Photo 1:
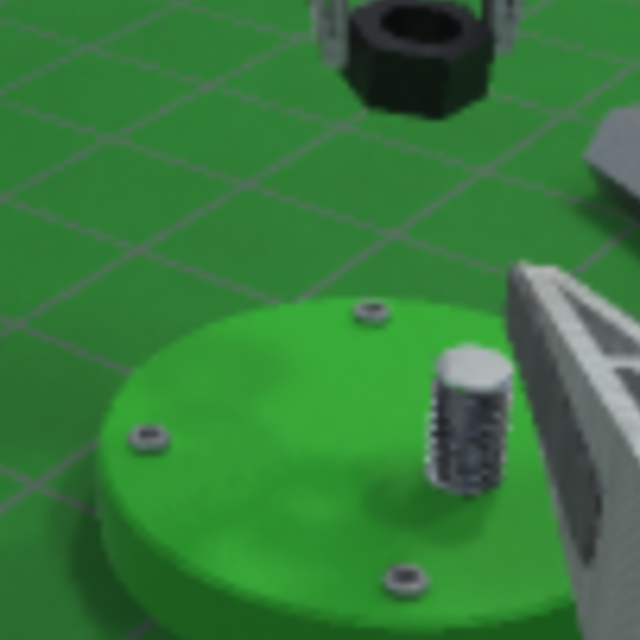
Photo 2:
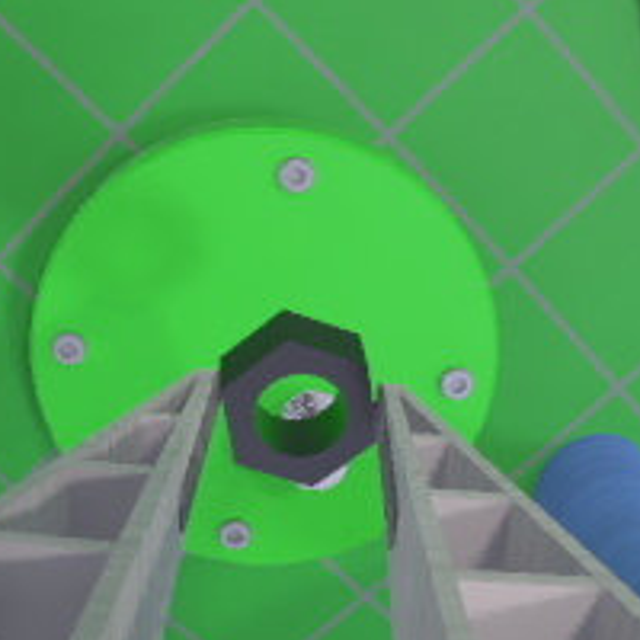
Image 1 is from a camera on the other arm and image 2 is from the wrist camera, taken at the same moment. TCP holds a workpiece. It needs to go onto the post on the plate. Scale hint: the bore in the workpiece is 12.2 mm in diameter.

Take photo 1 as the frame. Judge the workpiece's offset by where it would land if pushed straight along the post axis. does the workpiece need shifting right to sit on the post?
yes
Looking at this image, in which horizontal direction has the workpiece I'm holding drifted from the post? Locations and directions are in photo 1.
To the left.
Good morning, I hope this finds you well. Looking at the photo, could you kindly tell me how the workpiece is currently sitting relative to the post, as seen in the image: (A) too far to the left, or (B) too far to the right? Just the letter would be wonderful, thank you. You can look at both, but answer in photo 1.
A
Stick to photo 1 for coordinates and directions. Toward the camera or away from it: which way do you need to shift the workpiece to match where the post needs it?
Toward
